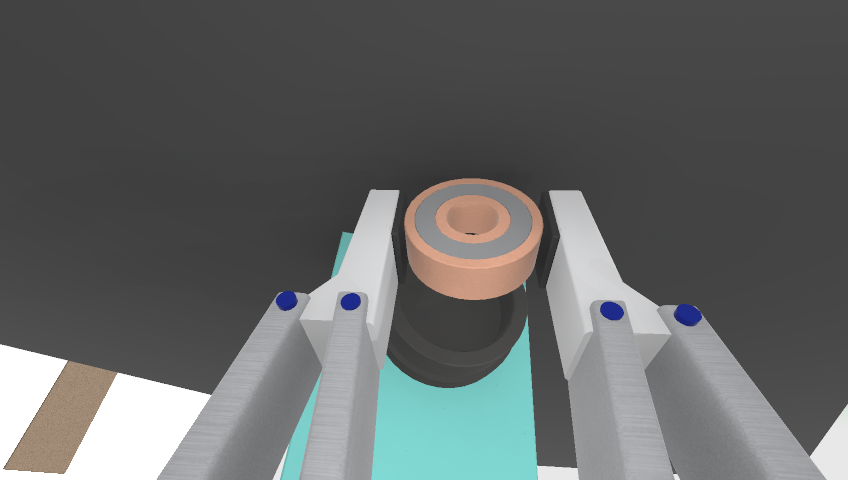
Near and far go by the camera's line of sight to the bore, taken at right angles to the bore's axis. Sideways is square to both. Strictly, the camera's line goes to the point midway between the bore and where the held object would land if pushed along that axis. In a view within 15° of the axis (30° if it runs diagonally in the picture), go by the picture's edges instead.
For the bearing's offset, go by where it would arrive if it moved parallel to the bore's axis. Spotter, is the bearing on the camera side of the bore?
No

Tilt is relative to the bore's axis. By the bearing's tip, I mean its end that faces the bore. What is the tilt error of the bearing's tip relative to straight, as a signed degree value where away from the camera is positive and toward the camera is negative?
-6°

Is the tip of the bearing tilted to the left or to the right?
The tip is tilted to the right.
